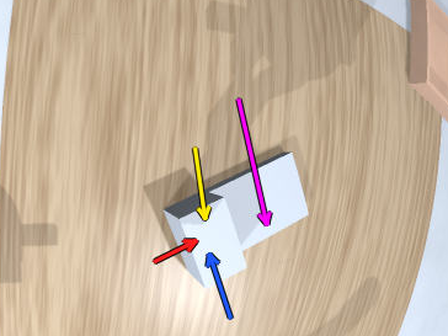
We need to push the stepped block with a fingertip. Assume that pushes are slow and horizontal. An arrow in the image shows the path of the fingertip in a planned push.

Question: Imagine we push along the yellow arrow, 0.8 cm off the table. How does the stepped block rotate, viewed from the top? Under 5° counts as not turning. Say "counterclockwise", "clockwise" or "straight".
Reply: counterclockwise
